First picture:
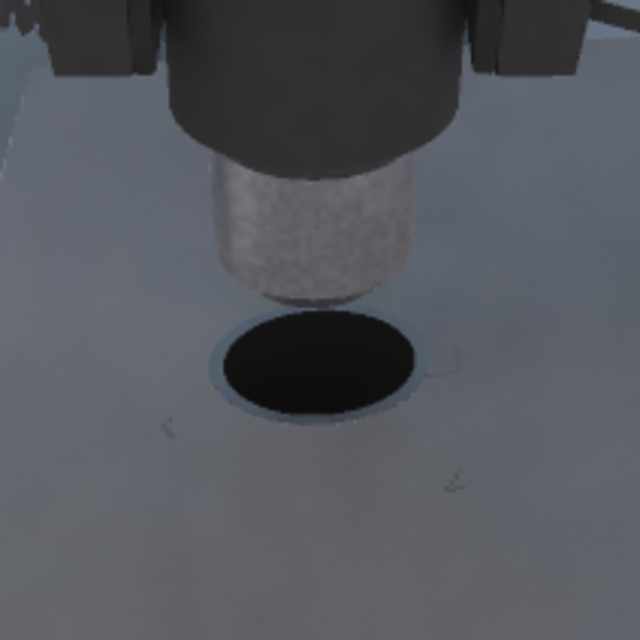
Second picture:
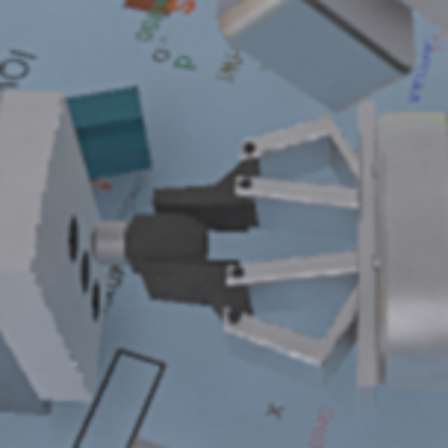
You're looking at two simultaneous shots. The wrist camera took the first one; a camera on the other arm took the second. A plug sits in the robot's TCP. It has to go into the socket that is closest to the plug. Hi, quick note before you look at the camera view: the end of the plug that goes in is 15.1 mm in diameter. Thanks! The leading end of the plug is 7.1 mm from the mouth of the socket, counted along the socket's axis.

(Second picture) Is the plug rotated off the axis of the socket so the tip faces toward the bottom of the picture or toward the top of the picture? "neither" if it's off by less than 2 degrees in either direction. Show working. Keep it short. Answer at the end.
Tip at (95, 242)
30 mm back along its center line: (182, 244)
If it were straight, that would be at (183, 244)
The difference has a component of 0.9 px toward the bottom of the picture
At about 3.0 px/mm, that's 0.9 / 3.0 = 0.3 mm
Its tail end leans asin(0.3 / 30) = 1° that way, so its tip points toward the top of the picture
So: neither
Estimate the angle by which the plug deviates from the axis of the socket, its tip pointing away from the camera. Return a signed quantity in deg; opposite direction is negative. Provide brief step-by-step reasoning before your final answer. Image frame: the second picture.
If it were straight, the plug would be seen about 78° from end-on
It's seen about 74° from end-on
Its tail end leans 78 - 74 = 4° nearer to the camera, so its tip points further from the camera
So: +4
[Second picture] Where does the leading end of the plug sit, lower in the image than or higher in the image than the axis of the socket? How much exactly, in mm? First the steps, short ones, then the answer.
Tip at (95, 242), socket at (73, 239)
Gap along the axis ≈ 7.1 mm
Pushed straight in, it lands at (74, 241)
Its miss has a component of 2.2 px toward the bottom of the picture
Scale that way ≈ 2.96 px/mm
Offset = 2.2 / 2.96 = 0.7 mm
So: 0.7 mm lower
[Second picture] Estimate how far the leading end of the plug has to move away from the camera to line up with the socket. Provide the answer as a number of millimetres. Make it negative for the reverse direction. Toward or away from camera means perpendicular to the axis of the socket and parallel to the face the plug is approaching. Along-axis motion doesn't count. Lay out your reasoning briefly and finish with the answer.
The second picture: tip at (95, 242), socket at (73, 239)
The first picture: tip at (313, 269), socket at (319, 361)
Let g be the gap along the axis, d the offset away from the second picture's camera, and s the offset downward in the second picture
s ≈ 0.7 mm
In the second picture it looks 7.3 mm out along the axis: 0.97 g + 0.23 d = 7.3
In the first picture it looks -0.1 mm across the axis (right is positive): -0.5 d + 0.87 s = -0.1
Solving: g = 7.2 mm, d = 1.4 mm
So: -1.4
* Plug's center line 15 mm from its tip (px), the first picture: (314, 81)
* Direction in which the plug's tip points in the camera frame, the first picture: [0.01, 0.66, 0.75]
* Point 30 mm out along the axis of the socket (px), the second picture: (161, 241)
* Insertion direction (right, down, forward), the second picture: [-1.00, 0.01, 0.04]
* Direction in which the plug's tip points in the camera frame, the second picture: [-0.99, 0.01, 0.11]
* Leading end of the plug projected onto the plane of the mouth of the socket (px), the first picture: (316, 349)
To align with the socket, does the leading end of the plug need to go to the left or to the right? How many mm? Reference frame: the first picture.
0.1 mm right
